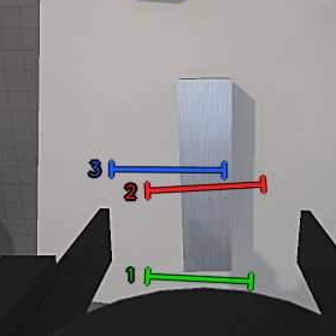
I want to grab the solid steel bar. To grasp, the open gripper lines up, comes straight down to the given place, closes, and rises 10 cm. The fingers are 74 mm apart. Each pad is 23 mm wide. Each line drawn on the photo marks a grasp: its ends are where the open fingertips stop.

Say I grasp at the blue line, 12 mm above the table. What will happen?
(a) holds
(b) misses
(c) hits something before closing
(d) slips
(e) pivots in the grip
c
